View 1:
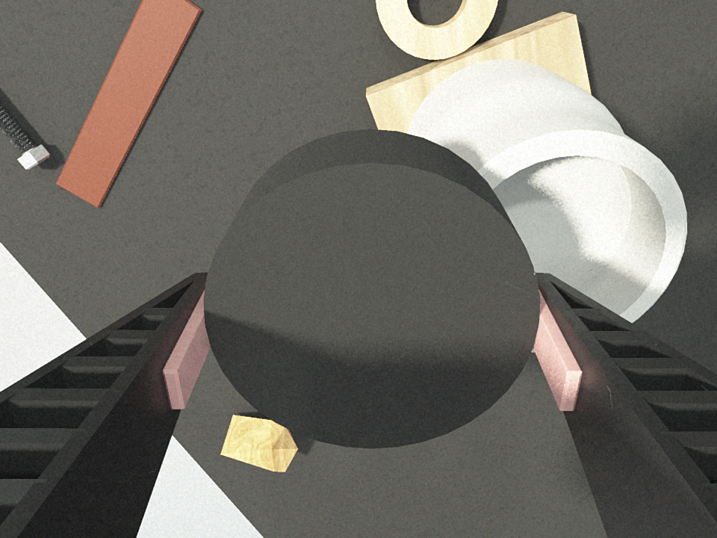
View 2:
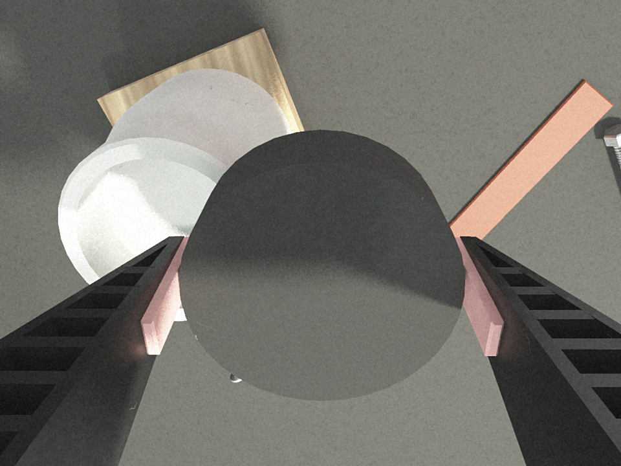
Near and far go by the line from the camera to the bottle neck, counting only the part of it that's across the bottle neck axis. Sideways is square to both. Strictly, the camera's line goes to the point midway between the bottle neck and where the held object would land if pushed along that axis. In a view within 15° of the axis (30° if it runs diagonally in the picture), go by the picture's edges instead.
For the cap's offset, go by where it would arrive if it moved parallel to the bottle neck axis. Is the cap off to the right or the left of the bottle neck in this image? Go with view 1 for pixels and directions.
The left
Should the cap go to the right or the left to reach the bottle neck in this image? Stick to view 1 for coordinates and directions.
The right
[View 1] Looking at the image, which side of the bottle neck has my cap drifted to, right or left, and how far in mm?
Left, 39.1 mm
